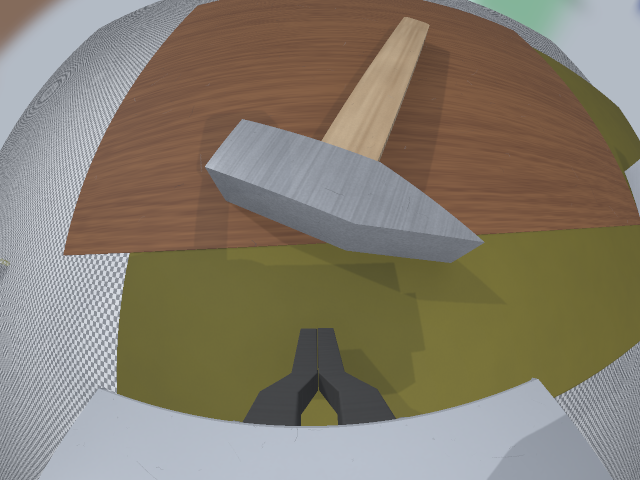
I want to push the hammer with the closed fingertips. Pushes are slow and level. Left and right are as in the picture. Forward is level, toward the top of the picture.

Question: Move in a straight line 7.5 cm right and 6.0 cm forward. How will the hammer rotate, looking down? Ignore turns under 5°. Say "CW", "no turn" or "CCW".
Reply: CCW

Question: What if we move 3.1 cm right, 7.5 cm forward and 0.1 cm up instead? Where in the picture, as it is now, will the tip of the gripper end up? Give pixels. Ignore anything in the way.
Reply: (380, 175)

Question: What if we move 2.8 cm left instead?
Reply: (247, 335)
